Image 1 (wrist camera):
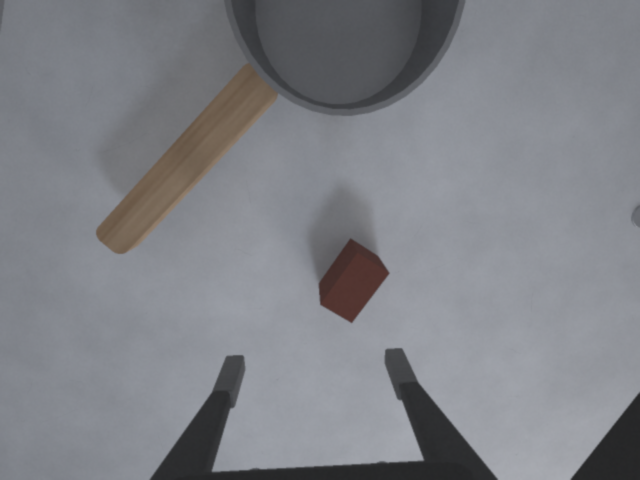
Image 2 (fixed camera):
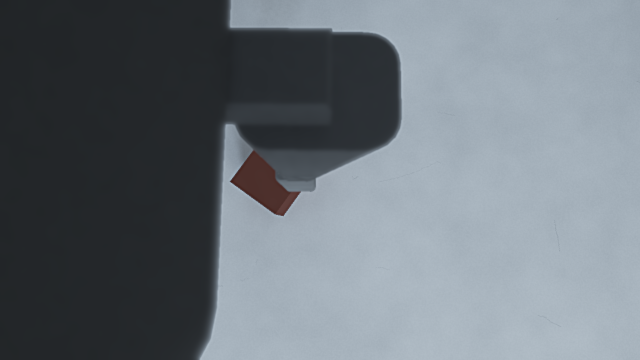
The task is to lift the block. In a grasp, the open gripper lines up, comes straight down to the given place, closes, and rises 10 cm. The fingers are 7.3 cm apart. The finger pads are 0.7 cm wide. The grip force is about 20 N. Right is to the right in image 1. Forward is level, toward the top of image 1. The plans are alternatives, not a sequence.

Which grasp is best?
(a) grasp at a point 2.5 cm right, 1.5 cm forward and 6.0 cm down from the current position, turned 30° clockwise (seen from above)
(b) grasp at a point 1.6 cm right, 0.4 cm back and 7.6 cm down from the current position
(a)
